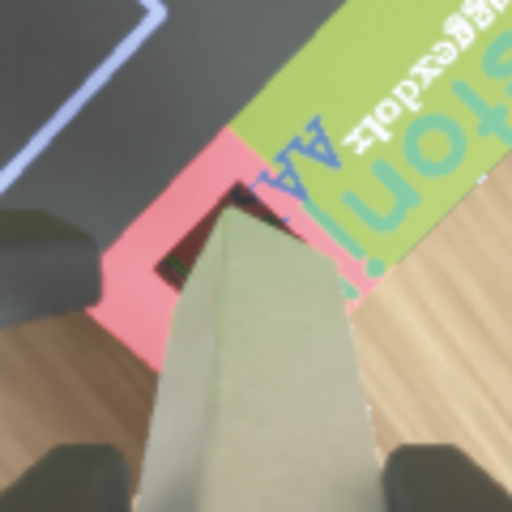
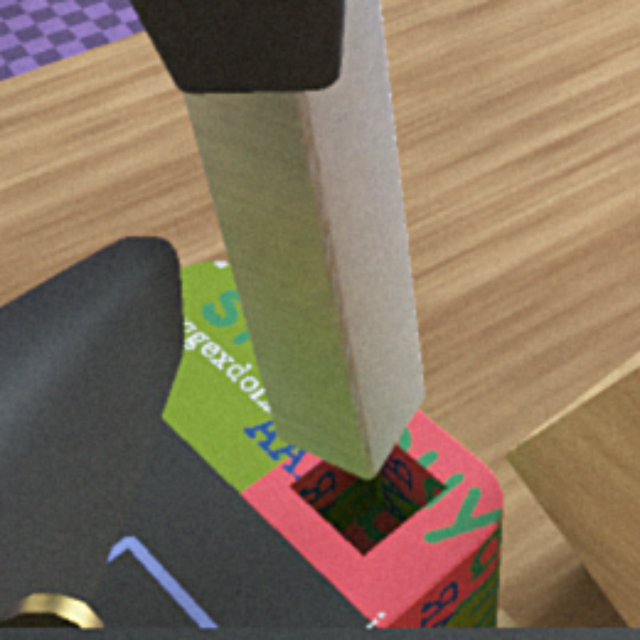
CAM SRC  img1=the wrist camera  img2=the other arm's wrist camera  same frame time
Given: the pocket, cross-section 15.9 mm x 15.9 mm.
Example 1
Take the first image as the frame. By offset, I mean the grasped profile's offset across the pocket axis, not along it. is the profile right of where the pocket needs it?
yes
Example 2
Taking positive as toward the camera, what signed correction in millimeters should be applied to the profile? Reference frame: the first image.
-1.5 mm
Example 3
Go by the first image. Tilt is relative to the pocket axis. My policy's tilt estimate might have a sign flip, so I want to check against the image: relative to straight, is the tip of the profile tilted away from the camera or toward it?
The tip is tilted away from the camera.
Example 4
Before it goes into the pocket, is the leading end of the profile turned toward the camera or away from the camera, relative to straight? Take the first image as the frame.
away
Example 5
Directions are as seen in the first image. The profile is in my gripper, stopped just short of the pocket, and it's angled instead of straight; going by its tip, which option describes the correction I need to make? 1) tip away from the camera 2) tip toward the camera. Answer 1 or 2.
2
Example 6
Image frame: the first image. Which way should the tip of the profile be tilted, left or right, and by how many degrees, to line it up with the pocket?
Left, 4 degrees
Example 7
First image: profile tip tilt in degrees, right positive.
4
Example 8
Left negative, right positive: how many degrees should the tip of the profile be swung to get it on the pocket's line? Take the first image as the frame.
-4°
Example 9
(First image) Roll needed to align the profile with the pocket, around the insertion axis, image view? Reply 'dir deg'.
cw 17
